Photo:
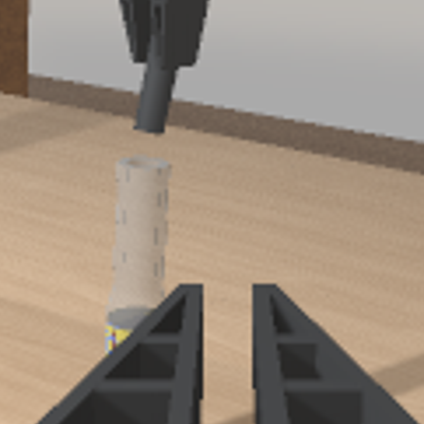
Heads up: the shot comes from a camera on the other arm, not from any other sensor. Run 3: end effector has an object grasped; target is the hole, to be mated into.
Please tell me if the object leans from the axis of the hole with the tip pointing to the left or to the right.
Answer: left

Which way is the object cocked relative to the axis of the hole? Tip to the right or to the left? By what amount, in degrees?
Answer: 9° left

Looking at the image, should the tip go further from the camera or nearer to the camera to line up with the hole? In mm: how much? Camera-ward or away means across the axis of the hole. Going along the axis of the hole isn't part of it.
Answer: Hard to tell from this view: somewhere between 5 mm nearer and 16 mm further. I'd look again from closer, or from another side.
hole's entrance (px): (144,162)
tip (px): (148,131)
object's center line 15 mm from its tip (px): (157,89)
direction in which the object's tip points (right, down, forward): [-0.21, 0.97, 0.09]
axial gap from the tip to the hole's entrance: 11 mm
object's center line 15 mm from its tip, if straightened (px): (150,88)
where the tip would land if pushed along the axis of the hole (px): (147,162)
